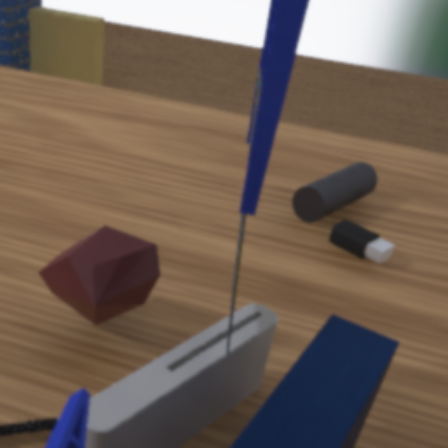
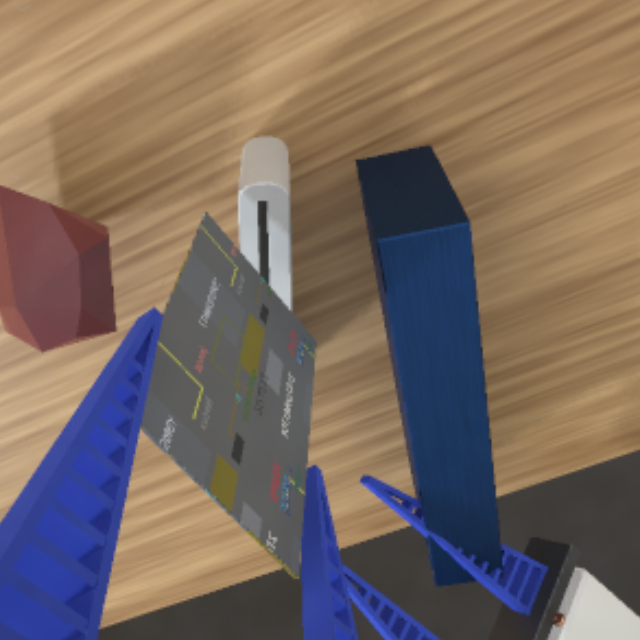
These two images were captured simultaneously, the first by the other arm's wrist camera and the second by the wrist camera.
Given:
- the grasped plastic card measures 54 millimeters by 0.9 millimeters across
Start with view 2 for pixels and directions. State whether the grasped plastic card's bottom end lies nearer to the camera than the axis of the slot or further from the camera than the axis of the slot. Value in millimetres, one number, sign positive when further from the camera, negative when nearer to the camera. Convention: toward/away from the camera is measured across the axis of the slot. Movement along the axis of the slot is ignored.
-6.3
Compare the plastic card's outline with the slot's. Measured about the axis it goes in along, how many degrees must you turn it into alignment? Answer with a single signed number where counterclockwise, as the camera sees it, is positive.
-36 degrees
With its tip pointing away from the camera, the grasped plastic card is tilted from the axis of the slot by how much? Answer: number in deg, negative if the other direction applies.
1
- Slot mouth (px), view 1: (217, 338)
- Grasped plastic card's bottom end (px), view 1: (230, 314)
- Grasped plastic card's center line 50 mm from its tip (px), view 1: (246, 193)
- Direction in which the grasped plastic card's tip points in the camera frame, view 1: [-0.03, 0.84, 0.54]
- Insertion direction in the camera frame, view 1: [-0.08, 0.79, 0.61]
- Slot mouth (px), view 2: (265, 282)
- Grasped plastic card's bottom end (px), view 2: (262, 279)
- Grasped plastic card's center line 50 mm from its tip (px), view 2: (240, 385)
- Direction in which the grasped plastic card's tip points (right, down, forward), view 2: [0.10, -0.50, 0.86]
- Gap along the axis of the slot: 8.6 mm
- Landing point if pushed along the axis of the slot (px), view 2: (263, 265)
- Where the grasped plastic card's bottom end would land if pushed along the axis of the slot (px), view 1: (227, 332)
